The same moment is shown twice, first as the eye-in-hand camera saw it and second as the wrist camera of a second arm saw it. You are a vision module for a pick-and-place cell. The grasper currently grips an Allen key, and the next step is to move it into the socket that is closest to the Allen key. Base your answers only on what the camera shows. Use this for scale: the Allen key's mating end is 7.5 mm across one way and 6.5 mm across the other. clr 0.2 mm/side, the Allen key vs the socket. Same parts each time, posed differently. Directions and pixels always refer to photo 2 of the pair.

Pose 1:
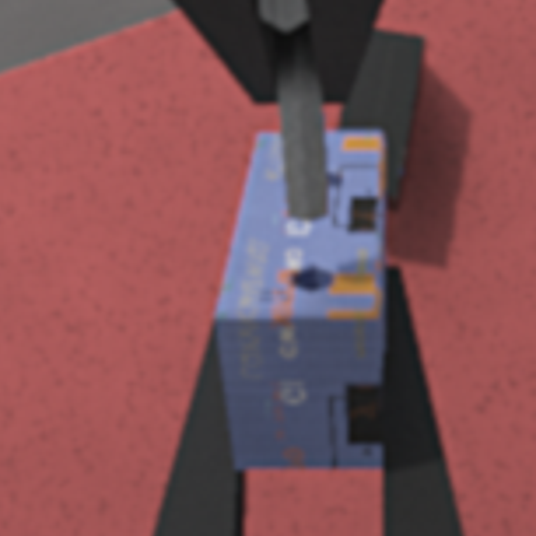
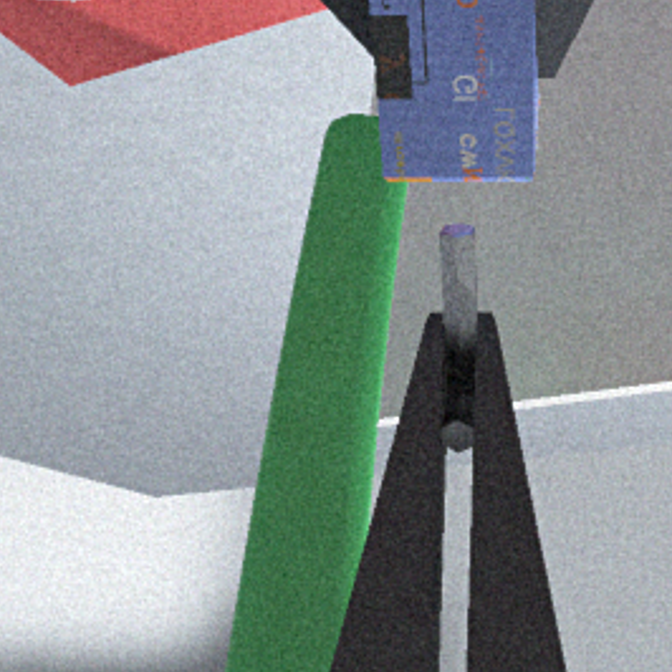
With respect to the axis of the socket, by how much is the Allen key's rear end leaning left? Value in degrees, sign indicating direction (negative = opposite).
0
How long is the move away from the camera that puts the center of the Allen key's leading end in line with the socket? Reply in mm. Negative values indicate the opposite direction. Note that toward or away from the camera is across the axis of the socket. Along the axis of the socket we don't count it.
0.0
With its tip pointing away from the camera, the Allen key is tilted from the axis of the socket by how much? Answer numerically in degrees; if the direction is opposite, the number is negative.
0
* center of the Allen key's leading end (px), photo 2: [457, 228]
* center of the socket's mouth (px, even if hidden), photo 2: [454, 166]
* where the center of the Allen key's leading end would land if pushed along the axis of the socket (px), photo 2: [454, 166]

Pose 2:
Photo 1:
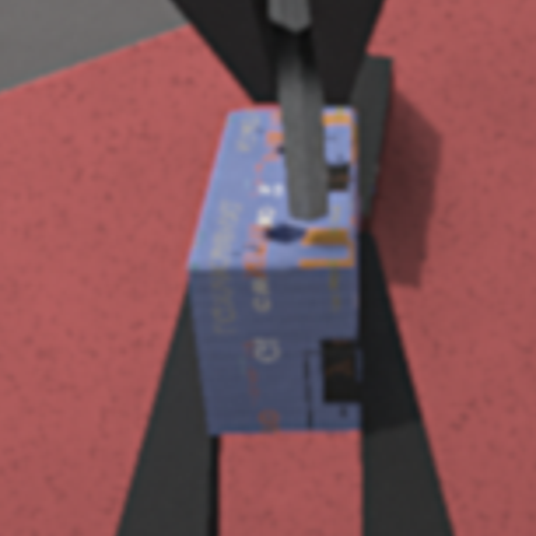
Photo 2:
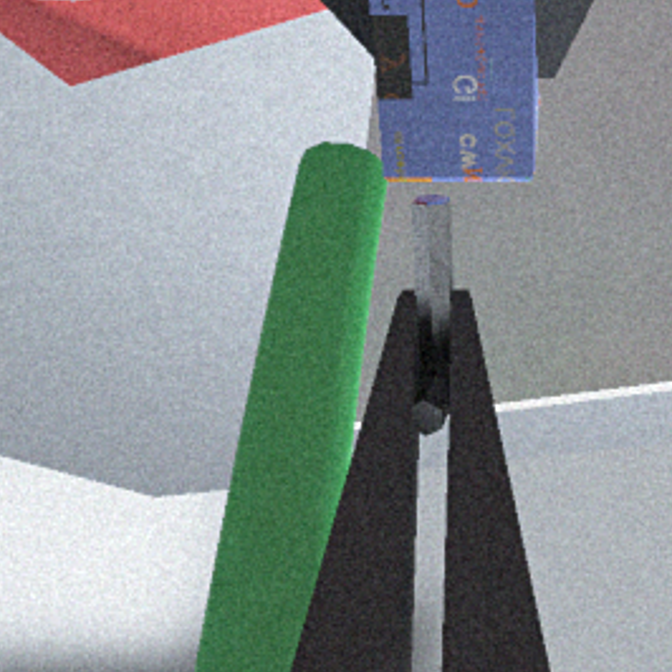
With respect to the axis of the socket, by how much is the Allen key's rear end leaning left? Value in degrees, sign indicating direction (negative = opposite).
1
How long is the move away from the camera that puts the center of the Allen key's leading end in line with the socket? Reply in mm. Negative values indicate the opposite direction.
2.9
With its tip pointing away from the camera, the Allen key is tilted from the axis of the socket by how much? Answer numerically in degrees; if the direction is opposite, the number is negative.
3
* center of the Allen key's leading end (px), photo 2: [430, 198]
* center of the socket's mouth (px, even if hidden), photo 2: [454, 166]
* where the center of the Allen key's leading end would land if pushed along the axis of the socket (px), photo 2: [429, 171]
